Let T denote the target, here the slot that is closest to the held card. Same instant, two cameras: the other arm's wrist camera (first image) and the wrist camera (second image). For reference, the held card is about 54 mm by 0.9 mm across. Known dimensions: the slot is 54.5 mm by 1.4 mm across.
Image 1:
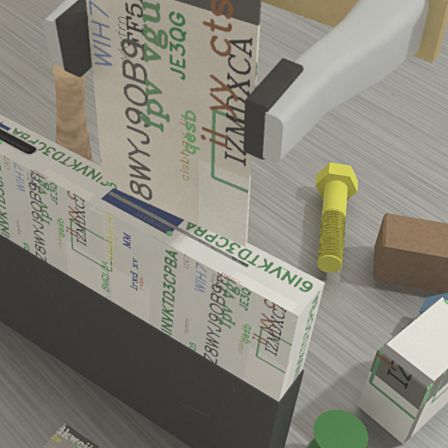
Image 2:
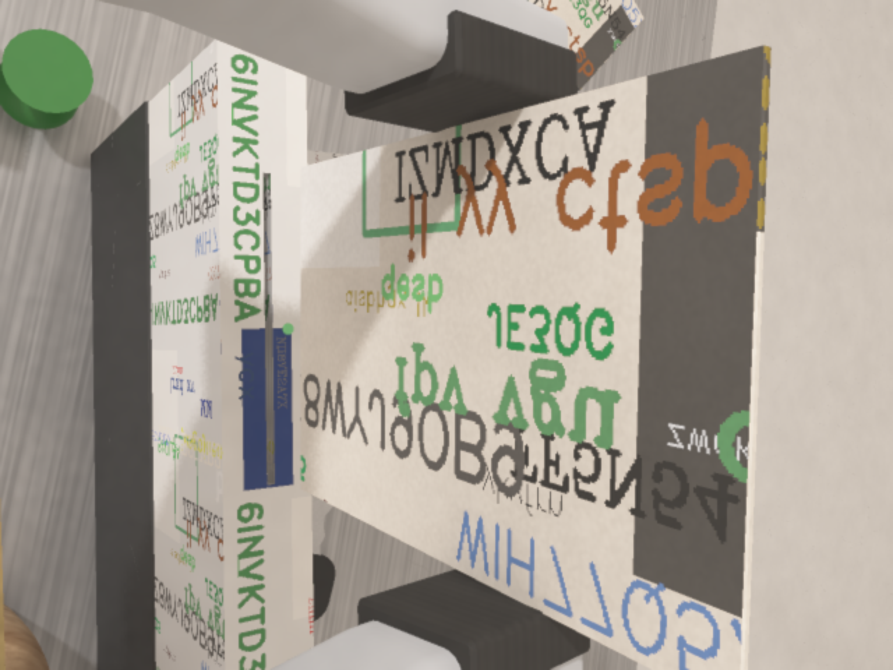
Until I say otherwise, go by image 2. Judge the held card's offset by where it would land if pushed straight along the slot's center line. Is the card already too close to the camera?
No

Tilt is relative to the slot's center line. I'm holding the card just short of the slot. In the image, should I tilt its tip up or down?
Down
